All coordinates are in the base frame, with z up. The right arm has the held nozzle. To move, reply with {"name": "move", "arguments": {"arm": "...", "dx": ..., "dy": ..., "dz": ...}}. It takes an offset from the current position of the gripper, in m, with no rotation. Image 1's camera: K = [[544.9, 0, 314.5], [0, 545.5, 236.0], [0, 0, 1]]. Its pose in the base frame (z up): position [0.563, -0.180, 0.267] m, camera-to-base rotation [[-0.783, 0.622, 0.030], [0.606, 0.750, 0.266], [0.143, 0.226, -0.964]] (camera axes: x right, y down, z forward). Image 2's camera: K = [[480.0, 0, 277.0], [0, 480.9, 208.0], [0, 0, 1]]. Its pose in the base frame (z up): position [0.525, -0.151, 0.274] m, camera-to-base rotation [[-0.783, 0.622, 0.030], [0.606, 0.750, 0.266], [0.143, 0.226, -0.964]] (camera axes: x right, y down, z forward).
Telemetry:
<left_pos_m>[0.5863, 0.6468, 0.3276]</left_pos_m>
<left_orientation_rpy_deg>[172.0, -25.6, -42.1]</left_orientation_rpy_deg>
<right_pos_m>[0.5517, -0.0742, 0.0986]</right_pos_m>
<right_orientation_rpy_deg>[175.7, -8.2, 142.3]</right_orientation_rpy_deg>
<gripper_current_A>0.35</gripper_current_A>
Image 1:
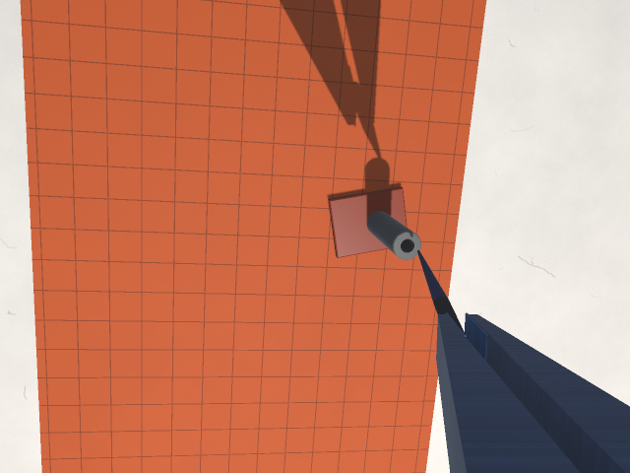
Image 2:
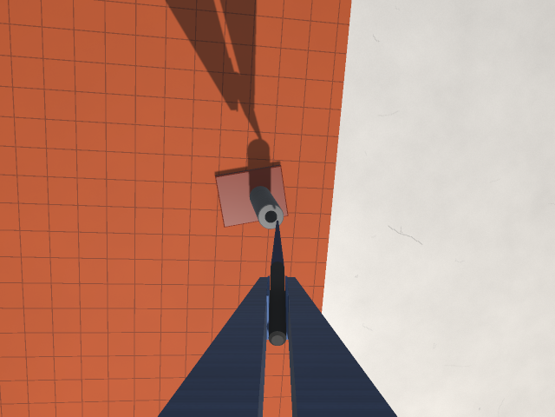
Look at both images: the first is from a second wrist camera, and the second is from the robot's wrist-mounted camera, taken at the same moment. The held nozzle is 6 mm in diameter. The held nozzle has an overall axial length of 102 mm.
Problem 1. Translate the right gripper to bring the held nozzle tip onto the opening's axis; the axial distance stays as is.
{"name": "move", "arguments": {"arm": "right", "dx": 0.0017, "dy": -0.0015, "dz": 0.0000}}
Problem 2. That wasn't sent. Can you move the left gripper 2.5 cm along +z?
{"name": "move", "arguments": {"arm": "left", "dx": 0.0000, "dy": 0.0000, "dz": 0.0250}}
